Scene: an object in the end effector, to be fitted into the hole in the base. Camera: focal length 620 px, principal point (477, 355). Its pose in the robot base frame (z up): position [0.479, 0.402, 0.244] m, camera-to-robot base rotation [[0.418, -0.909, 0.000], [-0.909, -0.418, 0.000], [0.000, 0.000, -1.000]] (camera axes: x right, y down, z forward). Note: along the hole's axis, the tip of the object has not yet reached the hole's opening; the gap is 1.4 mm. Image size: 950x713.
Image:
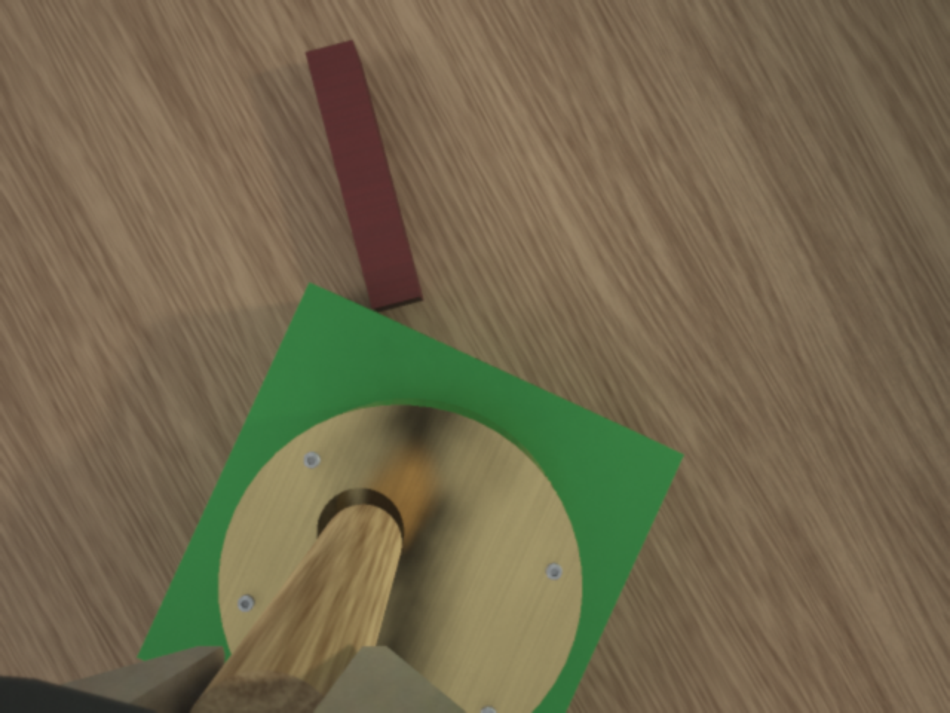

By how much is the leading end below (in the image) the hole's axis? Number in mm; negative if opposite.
2.8

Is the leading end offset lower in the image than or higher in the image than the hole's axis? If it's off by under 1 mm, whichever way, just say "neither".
Lower
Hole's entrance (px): (360, 531)
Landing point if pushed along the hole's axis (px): (363, 541)
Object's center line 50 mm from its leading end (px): (324, 622)

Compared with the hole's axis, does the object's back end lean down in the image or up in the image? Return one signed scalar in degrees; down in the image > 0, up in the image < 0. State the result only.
0

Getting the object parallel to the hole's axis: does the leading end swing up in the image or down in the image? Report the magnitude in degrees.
0 degrees

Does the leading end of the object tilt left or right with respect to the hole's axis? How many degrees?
Left, 2 degrees

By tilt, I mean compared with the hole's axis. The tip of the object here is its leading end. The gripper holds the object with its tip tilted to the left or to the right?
The tip is tilted to the left.

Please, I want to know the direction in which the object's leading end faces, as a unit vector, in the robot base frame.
[-0.02, 0.04, -1.00]
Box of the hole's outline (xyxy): [316, 487, 404, 575]

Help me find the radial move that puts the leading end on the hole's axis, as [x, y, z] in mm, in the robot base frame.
[2.2, 1.9, 0.0]
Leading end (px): (362, 543)

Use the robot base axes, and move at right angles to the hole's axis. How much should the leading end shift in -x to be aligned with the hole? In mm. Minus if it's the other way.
-2.2

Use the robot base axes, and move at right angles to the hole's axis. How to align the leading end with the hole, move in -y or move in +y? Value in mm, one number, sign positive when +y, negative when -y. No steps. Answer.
1.9
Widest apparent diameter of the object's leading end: 78 px
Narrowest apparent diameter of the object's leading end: 77 px
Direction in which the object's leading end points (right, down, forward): [-0.04, 0.00, 1.00]

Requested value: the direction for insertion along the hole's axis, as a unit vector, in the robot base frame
[0.00, 0.00, -1.00]
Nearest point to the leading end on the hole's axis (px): (359, 533)
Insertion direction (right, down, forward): [0.00, 0.00, 1.00]
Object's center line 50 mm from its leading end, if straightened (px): (313, 622)
